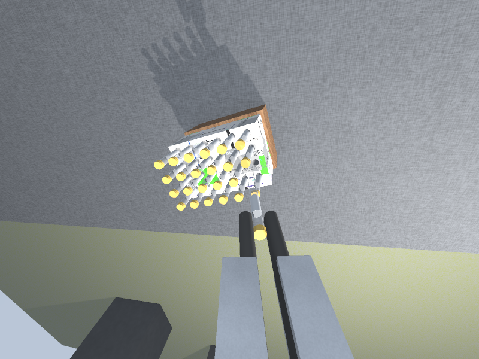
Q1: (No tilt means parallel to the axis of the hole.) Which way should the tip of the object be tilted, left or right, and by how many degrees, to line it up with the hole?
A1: Right, 11 degrees
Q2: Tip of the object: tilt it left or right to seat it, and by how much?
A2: Right by 11°
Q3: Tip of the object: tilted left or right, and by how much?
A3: Left by 11°
